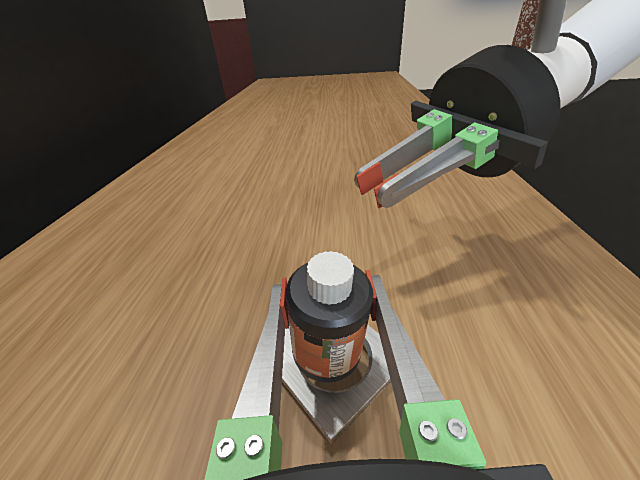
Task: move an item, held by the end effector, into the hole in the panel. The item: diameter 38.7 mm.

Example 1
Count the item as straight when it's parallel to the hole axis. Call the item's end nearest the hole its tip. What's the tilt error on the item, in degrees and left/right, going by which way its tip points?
4° left

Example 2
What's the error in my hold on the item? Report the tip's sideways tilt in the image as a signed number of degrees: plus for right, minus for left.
-4°

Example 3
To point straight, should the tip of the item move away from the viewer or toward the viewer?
toward

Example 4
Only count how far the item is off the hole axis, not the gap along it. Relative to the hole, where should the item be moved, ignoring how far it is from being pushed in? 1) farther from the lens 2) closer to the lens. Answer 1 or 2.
1

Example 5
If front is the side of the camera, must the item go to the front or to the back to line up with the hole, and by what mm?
To the back, 4.3 mm.

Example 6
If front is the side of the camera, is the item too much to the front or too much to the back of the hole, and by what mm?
Too much to the front, 4.3 mm.

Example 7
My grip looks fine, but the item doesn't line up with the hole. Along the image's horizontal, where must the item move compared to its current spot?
To the right of it.

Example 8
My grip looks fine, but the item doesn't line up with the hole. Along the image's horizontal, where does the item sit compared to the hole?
To the left of it.
